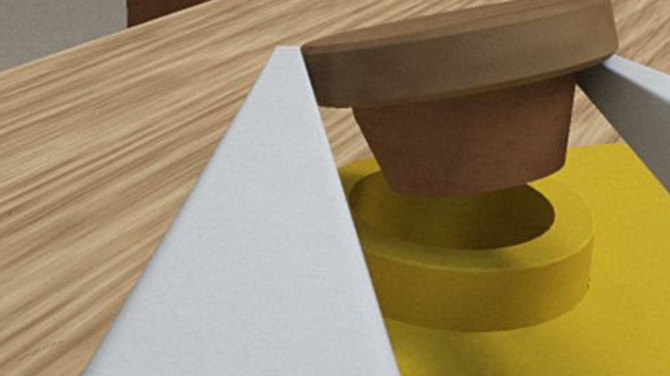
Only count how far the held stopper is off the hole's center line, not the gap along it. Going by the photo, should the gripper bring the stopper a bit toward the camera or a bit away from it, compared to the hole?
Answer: A bit away from the camera, 12.4 mm.
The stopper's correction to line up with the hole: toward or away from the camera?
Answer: Away
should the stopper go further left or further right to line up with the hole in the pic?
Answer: further left
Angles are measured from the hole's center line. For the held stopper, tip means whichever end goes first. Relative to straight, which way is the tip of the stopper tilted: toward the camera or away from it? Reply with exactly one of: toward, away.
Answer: toward
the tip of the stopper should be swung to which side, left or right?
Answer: left
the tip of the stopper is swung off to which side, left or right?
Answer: right
